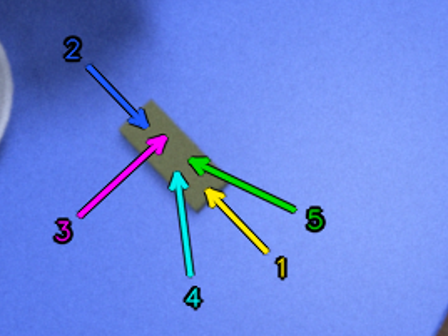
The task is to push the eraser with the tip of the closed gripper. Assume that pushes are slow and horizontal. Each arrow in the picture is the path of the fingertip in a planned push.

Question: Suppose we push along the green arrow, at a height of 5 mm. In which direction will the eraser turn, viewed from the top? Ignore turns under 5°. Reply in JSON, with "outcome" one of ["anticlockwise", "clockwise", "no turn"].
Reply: {"outcome": "no turn"}
